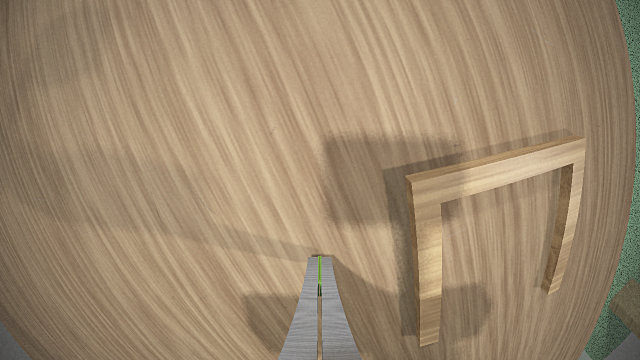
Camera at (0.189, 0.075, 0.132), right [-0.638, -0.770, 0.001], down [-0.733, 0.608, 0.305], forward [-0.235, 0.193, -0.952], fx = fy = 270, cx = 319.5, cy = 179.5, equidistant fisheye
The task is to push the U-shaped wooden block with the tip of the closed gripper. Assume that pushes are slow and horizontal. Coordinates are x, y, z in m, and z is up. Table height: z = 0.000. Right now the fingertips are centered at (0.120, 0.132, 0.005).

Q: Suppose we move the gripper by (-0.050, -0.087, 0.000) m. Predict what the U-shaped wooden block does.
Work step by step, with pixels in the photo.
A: The push goes from (319, 262) to (481, 229).
In the photo, it goes mostly right.
The center of mass is at (510, 227).
The push's line passes through the center of mass.
Pushing right, through the center of mass, slides it with almost no turn.
Answer: It slides along with almost no turn.
